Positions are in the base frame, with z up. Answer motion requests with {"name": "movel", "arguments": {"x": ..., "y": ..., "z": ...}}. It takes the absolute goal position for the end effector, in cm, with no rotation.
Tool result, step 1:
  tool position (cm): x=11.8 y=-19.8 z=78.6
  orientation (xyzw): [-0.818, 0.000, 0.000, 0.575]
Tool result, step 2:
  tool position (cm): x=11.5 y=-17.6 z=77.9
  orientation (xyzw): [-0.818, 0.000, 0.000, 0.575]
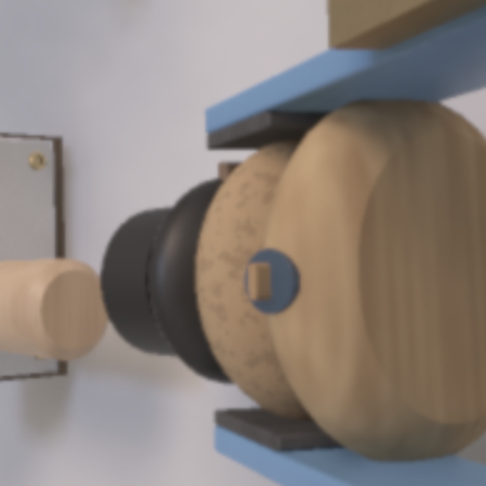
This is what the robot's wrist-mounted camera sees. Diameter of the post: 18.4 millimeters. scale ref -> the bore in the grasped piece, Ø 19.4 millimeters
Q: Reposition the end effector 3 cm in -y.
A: {"name": "movel", "arguments": {"x": 11.5, "y": -20.6, "z": 77.9}}
